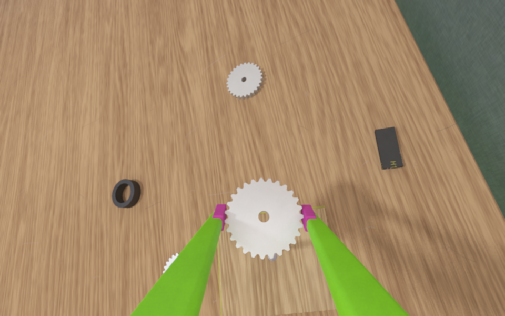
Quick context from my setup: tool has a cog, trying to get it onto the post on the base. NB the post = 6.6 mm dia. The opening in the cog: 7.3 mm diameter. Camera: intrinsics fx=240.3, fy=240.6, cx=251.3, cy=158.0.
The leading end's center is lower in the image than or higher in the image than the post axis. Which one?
Higher
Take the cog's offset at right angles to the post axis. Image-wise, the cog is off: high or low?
High
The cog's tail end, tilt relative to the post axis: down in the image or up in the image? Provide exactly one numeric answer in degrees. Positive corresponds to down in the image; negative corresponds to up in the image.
0
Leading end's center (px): (263, 217)
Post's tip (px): (272, 255)
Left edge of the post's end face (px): (267, 255)
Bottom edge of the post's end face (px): (272, 260)
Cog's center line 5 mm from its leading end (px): (263, 216)
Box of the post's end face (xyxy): [267, 250, 277, 260]
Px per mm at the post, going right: 1.5
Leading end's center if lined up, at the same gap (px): (273, 258)
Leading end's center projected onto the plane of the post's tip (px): (263, 218)
